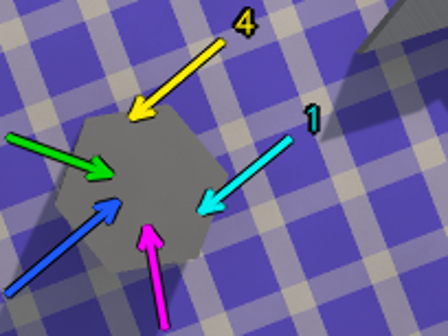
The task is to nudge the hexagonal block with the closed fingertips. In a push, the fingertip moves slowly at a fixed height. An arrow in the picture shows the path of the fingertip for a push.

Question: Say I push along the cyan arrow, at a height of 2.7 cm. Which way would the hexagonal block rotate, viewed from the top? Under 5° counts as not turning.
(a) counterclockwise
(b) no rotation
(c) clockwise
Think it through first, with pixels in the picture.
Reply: The push goes from (288, 139) to (202, 210).
In the picture, it goes mostly left.
The center of mass is at (140, 186).
The push's line passes below the center of mass.
Pushing left, below the center of mass, turns it clockwise.
Answer: c
